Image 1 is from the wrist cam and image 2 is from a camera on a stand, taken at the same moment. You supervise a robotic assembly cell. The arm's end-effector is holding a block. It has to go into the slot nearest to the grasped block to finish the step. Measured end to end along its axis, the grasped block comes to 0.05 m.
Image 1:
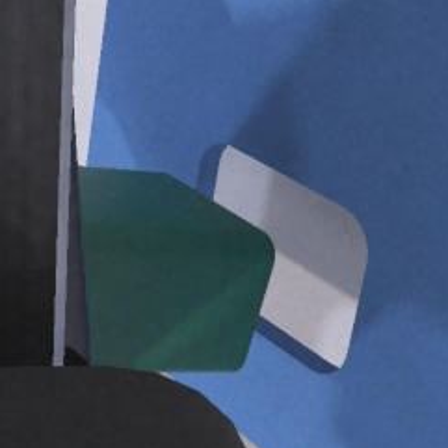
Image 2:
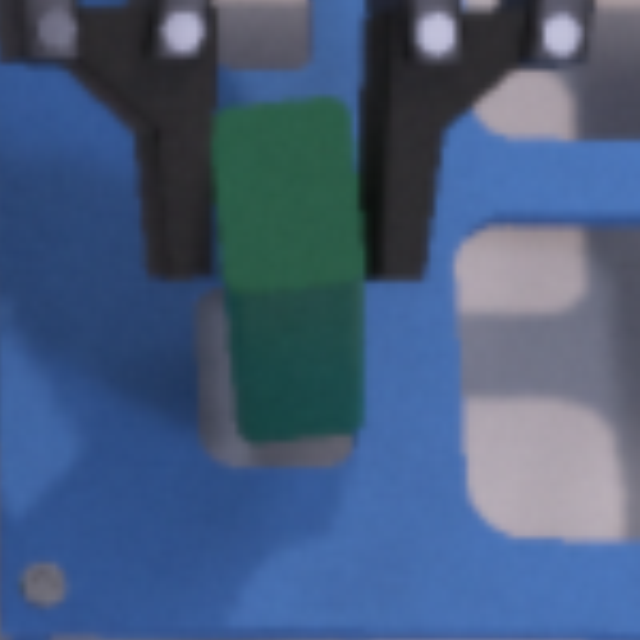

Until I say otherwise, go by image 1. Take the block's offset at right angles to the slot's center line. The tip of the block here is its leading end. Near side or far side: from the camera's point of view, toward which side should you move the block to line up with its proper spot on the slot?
Near side

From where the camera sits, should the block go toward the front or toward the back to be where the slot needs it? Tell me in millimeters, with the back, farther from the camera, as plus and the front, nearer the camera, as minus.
-2 mm

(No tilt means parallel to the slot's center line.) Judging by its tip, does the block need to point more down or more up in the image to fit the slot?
up

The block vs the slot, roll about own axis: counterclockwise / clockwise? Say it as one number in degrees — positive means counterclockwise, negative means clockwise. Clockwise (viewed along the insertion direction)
3

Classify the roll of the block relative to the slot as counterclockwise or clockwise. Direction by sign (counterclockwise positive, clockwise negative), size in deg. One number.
3
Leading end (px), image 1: x=196, y=268
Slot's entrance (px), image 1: x=268, y=254
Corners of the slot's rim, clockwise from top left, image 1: x=204, y=132, x=375, y=224, x=339, y=389, x=181, y=278
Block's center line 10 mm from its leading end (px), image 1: x=125, y=265
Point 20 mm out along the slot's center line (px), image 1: x=131, y=282
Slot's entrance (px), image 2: x=275, y=370
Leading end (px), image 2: x=294, y=352
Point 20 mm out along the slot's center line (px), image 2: x=298, y=298
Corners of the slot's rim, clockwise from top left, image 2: x=193, y=274, x=348, y=276, x=357, y=468, x=200, y=465
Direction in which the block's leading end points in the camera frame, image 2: [0.14, 0.21, 0.97]
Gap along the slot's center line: 9 mm
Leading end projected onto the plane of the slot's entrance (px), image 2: x=284, y=384
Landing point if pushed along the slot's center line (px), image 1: x=255, y=255

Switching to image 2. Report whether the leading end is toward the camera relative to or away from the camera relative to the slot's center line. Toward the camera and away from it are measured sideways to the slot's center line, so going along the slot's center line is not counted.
Toward

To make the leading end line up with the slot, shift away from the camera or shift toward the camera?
Away
